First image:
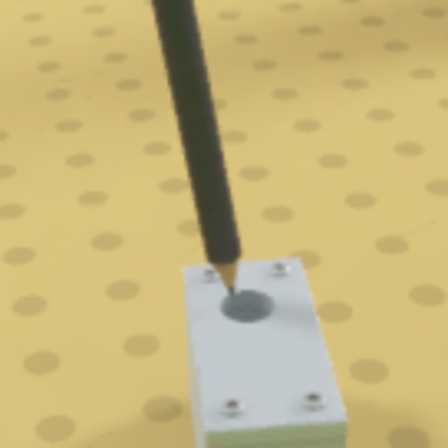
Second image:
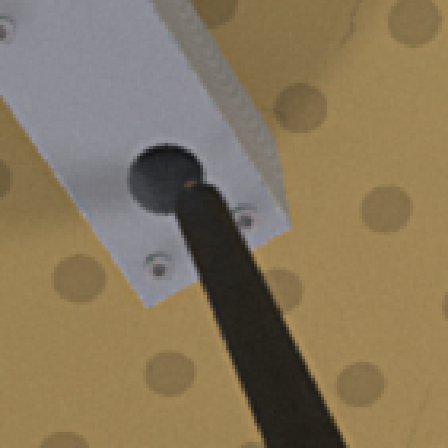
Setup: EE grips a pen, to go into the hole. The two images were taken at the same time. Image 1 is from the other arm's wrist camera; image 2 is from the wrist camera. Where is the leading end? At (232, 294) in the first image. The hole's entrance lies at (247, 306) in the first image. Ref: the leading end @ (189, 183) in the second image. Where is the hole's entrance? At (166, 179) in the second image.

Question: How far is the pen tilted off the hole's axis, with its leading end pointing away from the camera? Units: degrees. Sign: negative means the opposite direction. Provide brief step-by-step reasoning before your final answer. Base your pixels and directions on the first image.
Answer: If it were straight, the pen would be seen about 55° from end-on
It's seen about 58° from end-on
Its back end leans 58 - 55 = 3° away from the camera, so its leading end points toward the camera
=> -3
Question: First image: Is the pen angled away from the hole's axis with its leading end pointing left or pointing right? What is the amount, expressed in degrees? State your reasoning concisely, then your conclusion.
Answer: Leading end at (232, 294)
50 mm back along its center line: (187, 75)
If it were straight, that would be at (226, 76)
The difference has a component of 39.3 px left
At about 5.31 px/mm, that's 39.3 / 5.31 = 7.4 mm
Its back end leans asin(7.4 / 50) = 9° that way, so its leading end points right
=> right, 9°
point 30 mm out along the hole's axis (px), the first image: (245, 182)
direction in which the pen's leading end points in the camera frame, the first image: [0.20, 0.82, 0.54]
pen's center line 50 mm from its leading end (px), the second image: (254, 331)
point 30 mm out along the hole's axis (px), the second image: (164, 264)
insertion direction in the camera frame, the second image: [-0.12, -0.28, 0.95]
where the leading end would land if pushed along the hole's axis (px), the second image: (189, 178)
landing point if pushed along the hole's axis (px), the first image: (232, 302)
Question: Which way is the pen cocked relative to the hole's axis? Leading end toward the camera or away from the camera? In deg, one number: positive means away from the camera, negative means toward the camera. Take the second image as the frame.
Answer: 2
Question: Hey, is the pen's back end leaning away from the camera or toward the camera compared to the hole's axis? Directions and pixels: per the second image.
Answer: toward
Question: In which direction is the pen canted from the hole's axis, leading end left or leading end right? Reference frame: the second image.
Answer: left
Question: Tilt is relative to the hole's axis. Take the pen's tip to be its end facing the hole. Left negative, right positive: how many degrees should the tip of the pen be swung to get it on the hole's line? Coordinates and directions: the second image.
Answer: 9°
